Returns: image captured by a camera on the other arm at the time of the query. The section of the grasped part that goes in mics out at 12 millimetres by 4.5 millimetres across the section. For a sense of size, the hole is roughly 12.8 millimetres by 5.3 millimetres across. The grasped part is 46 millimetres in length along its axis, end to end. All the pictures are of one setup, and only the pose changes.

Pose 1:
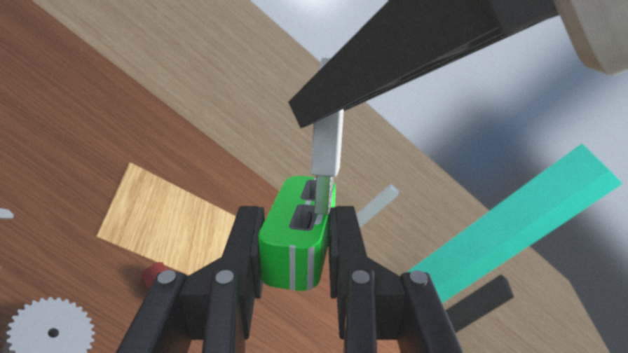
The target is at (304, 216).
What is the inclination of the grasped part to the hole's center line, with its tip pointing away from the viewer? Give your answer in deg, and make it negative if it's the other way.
-14.4
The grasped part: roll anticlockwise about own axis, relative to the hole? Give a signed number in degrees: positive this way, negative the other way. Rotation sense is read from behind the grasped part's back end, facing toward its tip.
+2.2
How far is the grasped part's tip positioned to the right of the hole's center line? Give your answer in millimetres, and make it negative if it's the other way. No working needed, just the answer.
+5.8
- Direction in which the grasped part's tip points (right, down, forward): [-0.05, 0.97, 0.23]

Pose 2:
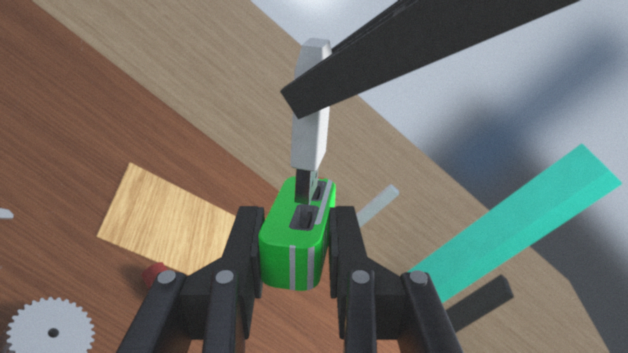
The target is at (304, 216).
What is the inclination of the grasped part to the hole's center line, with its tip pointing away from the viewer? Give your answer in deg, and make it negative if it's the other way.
+2.3
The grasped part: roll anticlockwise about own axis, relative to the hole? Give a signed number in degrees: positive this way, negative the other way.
-2.9
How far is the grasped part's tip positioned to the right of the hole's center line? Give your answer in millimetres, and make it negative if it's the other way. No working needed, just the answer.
+0.3
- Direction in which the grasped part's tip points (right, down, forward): [-0.06, 0.86, 0.50]

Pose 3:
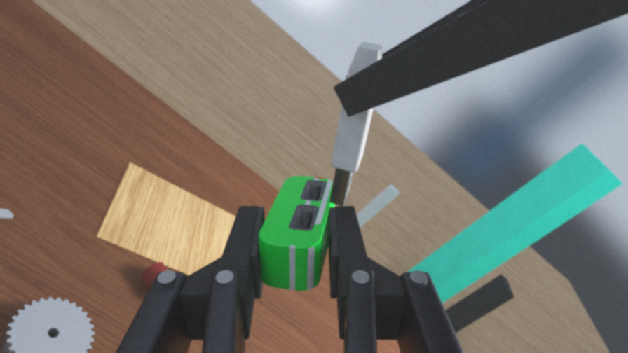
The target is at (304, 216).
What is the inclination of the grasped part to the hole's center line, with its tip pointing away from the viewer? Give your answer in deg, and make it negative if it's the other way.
-0.5
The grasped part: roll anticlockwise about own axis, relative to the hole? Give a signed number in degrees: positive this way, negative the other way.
-3.8
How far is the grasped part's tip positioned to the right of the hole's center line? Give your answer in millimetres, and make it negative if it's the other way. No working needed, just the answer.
+10.7
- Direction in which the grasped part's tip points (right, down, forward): [-0.15, 0.88, 0.46]

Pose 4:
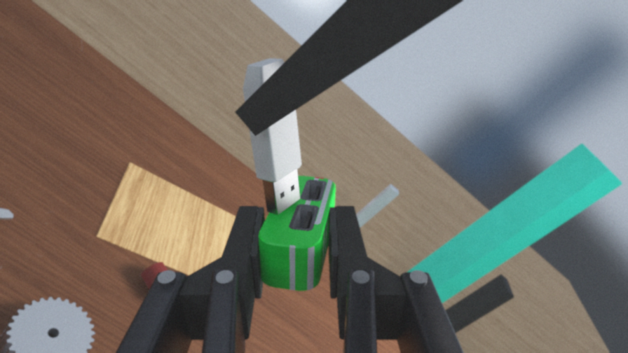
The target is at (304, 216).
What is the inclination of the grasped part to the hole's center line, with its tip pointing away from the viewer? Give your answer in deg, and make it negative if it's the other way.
-1.7
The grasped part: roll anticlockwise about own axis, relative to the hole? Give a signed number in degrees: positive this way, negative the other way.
-25.4
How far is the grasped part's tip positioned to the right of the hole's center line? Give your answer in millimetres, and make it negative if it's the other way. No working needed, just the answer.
-6.5
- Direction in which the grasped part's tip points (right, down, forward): [0.08, 0.89, 0.44]

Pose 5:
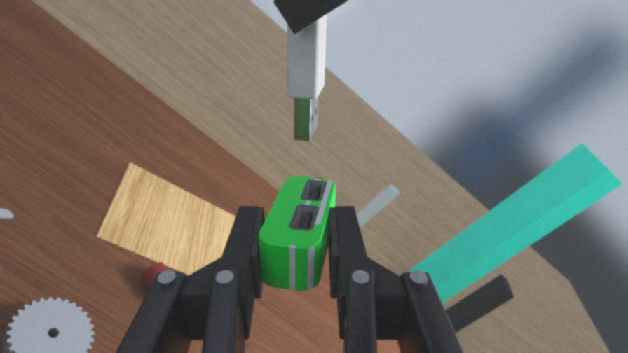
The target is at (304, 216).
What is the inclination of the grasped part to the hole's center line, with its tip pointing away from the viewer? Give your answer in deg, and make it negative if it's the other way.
0.0
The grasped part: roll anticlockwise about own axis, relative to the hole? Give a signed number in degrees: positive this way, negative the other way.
0.0
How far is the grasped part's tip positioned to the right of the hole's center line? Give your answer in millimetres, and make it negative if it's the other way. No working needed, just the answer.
0.0
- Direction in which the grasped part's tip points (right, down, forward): [-0.02, 0.88, 0.47]

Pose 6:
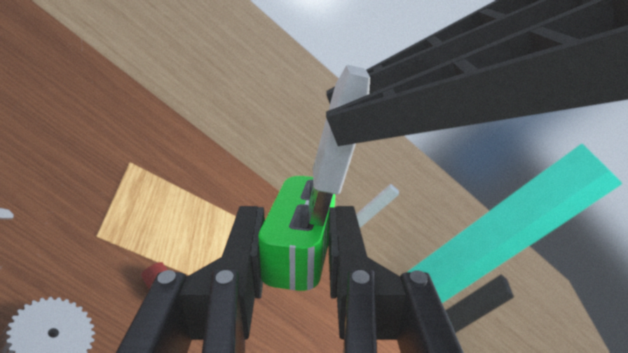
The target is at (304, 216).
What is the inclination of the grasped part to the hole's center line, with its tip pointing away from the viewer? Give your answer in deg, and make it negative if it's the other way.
+0.1
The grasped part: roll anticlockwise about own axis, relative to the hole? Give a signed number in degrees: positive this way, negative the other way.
+11.2
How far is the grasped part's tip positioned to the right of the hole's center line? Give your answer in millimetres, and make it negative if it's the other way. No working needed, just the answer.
+3.5
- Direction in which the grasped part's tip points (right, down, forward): [-0.24, 0.86, 0.46]

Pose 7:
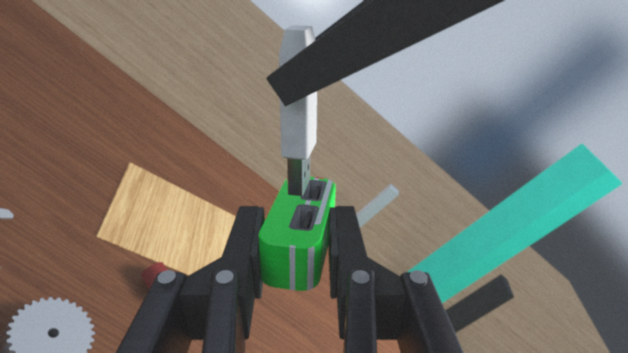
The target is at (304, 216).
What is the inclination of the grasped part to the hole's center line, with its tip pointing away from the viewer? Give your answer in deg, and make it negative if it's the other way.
-1.8
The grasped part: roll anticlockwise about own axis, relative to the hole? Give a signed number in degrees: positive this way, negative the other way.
-0.8
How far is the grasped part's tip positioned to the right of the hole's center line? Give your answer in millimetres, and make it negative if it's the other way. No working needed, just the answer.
-1.7
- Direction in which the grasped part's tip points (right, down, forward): [-0.01, 0.90, 0.44]

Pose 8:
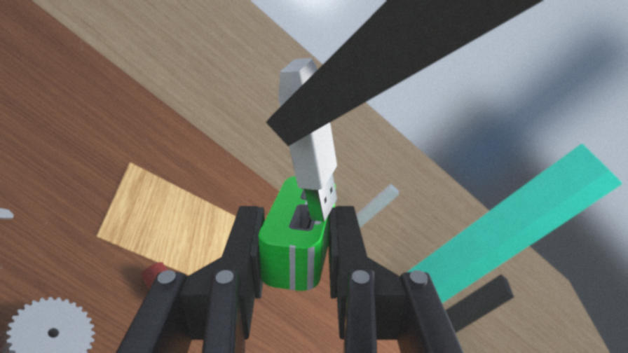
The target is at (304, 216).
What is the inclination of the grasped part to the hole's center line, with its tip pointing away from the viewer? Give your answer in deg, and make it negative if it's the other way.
+4.2
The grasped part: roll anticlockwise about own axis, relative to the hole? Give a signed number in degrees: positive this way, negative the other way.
-11.7
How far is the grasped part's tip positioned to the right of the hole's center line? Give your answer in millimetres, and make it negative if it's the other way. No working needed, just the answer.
+6.1
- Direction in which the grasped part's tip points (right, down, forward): [0.17, 0.84, 0.52]
